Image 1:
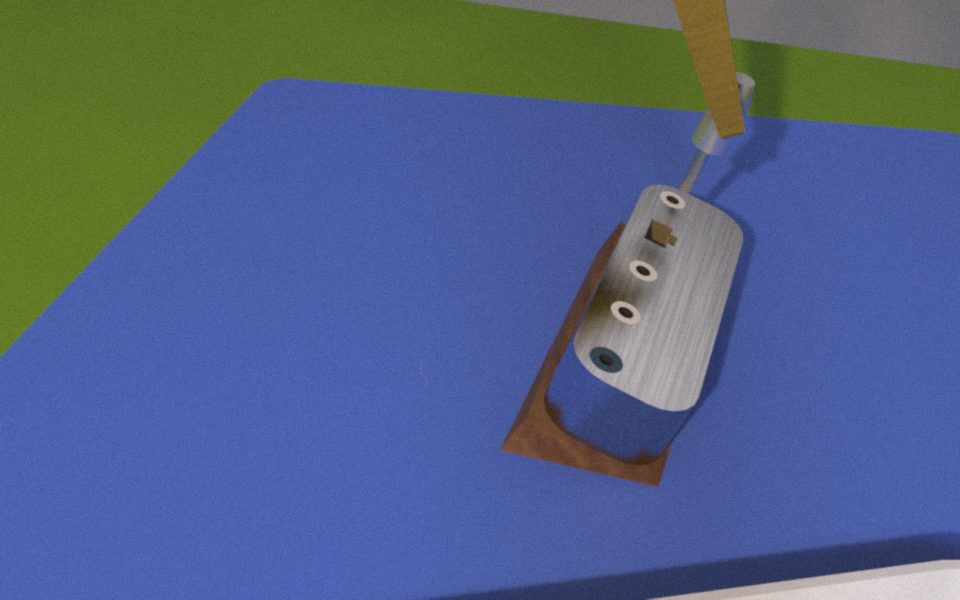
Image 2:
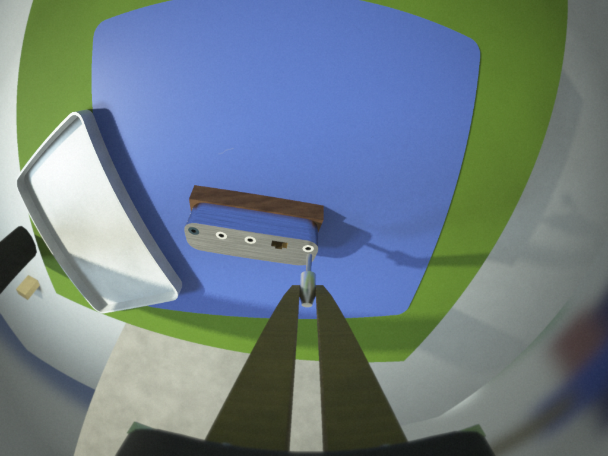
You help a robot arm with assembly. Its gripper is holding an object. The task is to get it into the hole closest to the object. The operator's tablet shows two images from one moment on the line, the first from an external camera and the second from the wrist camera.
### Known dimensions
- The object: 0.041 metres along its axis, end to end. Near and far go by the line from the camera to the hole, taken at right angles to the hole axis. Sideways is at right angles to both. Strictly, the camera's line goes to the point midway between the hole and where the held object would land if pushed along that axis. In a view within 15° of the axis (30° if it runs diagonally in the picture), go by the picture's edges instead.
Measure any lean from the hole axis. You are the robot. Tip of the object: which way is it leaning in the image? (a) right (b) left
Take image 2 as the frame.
a
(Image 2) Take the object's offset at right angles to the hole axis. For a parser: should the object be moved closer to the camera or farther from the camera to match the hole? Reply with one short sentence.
It should be moved closer to the camera.
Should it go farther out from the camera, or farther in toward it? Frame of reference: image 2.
Farther in toward the camera, 1.8 mm.
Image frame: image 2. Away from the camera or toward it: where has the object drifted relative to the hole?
Away from it
